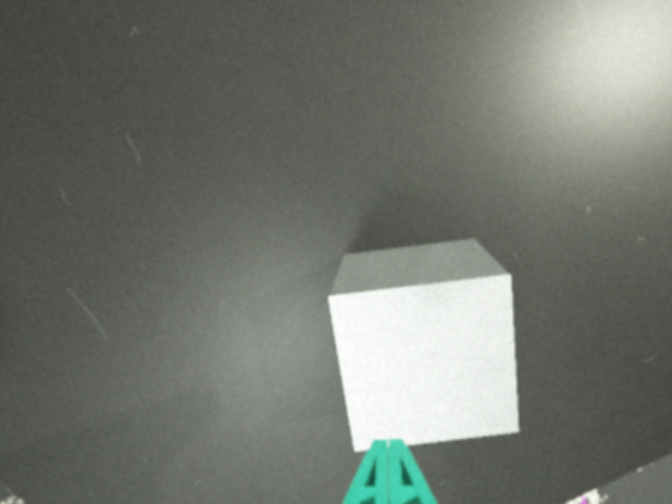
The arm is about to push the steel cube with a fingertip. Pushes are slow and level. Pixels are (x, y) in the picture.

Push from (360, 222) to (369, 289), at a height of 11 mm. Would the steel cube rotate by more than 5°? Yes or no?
Yes
